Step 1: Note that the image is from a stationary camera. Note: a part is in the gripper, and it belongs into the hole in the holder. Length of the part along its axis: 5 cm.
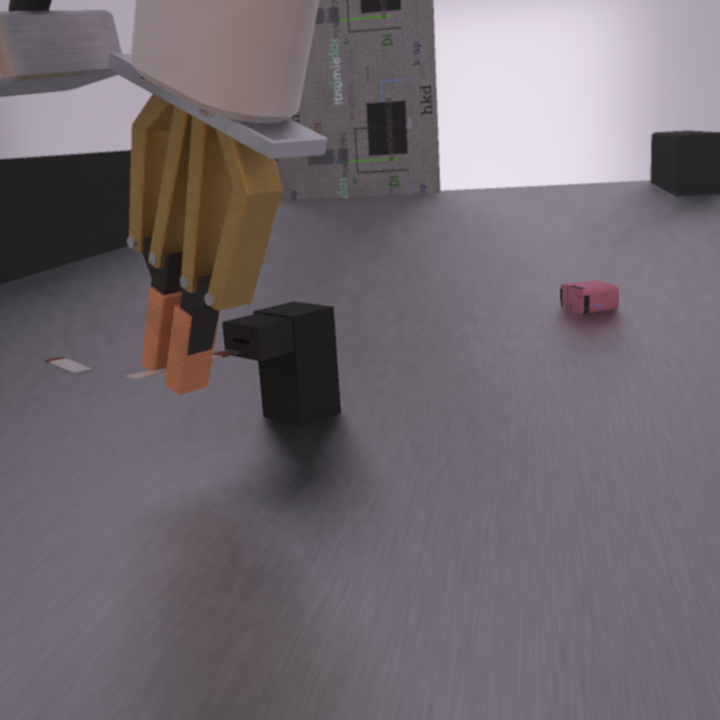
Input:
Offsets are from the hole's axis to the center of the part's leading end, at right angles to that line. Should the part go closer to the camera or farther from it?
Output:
Closer

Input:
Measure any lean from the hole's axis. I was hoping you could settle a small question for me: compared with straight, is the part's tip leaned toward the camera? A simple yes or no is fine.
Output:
Yes

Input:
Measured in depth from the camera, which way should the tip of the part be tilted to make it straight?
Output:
Away from the camera

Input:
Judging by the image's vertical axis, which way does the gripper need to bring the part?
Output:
Up

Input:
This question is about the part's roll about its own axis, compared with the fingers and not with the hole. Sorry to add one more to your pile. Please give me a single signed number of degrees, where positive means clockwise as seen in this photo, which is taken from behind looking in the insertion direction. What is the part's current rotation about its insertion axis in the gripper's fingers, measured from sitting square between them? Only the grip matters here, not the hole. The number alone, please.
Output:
-27
